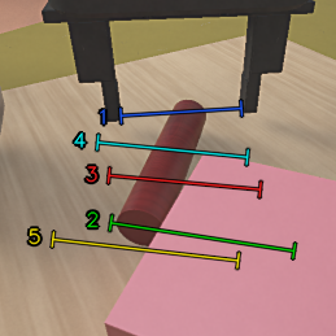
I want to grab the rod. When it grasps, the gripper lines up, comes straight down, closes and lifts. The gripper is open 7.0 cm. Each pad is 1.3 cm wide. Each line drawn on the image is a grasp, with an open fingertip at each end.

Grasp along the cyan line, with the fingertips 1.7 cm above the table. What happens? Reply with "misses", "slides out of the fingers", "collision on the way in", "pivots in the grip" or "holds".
slides out of the fingers
